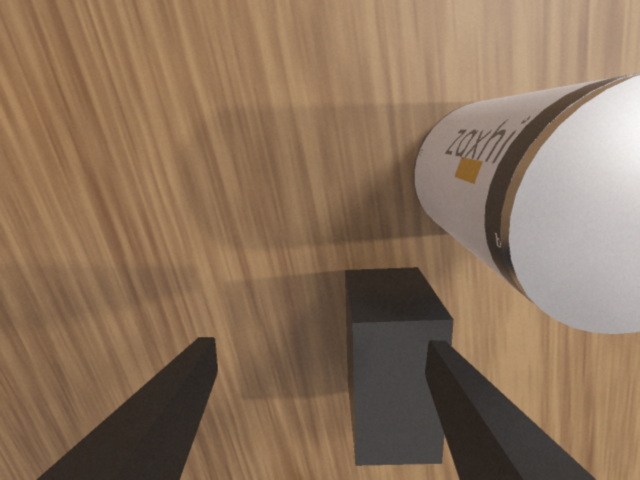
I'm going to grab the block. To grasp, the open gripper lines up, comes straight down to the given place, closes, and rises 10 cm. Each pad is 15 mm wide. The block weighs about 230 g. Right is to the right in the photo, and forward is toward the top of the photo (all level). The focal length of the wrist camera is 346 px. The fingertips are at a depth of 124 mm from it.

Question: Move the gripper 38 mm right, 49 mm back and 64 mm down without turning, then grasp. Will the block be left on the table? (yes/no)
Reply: no

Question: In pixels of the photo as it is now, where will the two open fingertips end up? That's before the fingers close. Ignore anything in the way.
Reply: (323, 358) and (454, 360)
